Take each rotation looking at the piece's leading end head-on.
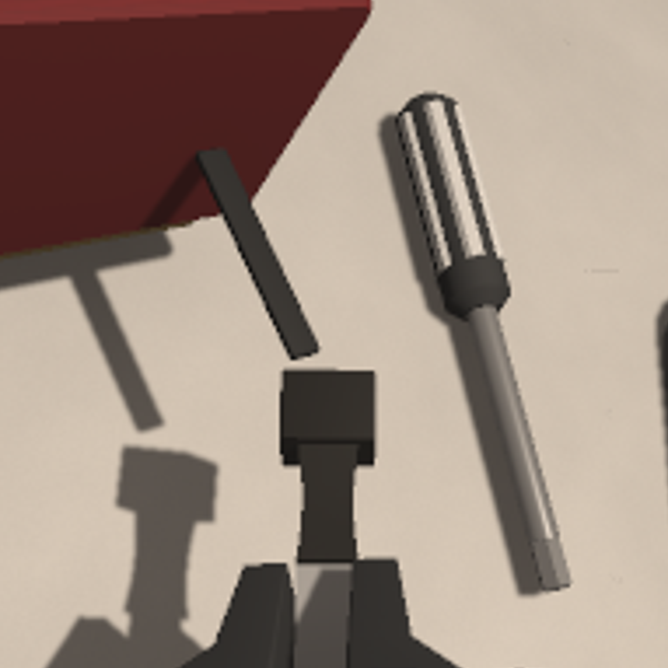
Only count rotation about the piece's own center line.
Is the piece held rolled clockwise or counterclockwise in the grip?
counterclockwise
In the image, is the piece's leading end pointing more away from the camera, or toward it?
away
